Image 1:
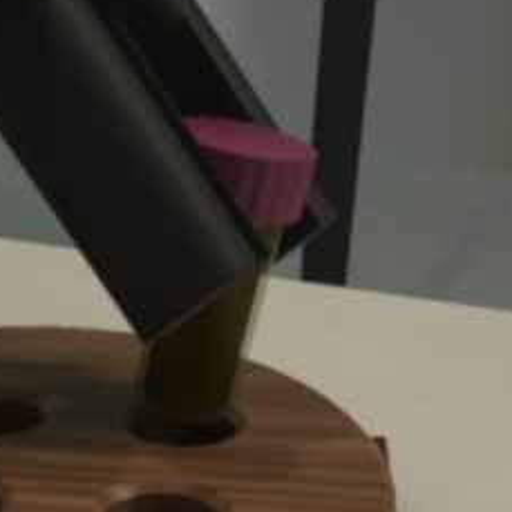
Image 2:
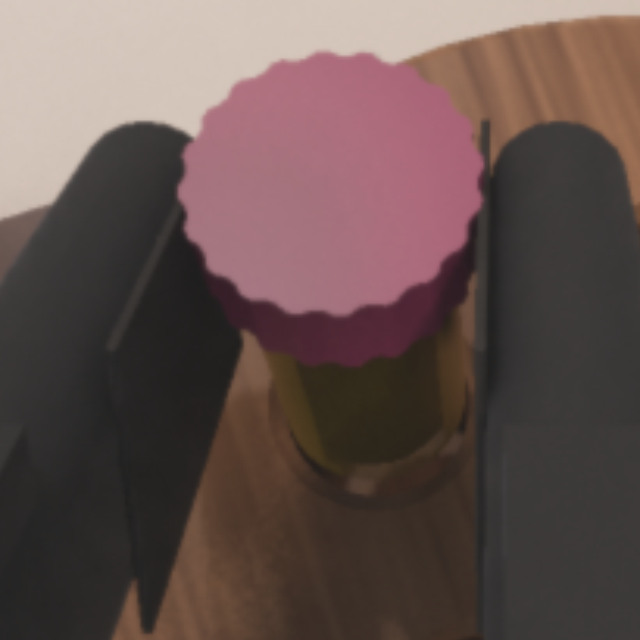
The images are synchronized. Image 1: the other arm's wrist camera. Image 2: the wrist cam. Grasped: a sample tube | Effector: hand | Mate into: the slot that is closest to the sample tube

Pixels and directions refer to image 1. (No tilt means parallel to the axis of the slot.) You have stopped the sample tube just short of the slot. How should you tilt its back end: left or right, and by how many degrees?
Left, 11°

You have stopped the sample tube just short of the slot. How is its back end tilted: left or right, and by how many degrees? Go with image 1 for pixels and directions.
Right, 11°

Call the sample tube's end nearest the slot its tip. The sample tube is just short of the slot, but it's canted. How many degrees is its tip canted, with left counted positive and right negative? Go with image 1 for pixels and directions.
+11°

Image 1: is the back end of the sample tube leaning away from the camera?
no
